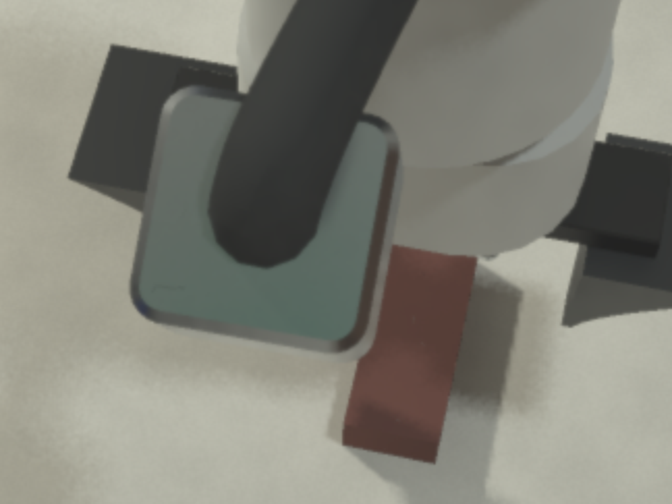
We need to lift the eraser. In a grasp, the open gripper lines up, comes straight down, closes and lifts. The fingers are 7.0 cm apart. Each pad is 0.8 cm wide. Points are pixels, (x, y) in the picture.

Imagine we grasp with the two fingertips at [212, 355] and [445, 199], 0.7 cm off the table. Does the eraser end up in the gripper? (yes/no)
no
